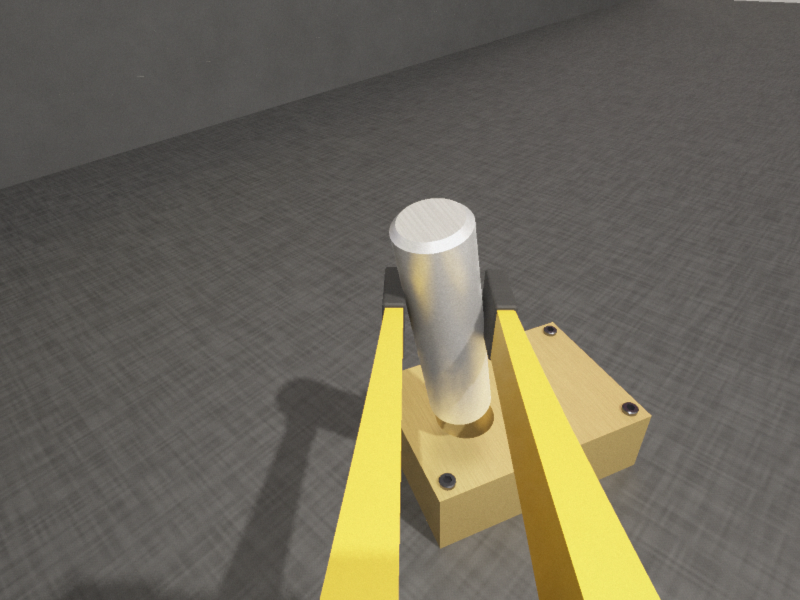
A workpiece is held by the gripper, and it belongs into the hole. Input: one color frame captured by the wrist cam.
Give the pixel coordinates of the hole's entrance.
(464, 414)
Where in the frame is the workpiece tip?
(460, 400)
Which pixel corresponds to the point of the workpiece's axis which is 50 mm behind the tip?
(445, 307)
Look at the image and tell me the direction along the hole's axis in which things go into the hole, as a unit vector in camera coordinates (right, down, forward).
[0.05, 0.80, 0.59]
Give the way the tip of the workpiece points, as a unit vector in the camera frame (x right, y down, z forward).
[0.17, 0.70, 0.70]
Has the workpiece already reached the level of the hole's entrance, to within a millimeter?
No
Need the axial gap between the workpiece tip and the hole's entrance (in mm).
12.8 mm
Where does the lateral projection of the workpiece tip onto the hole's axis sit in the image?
(465, 392)
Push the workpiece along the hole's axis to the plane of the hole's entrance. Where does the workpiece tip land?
(459, 423)
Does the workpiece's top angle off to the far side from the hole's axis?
No
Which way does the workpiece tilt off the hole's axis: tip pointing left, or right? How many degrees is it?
Right, 6 degrees
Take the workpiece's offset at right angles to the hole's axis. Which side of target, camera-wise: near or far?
Near.
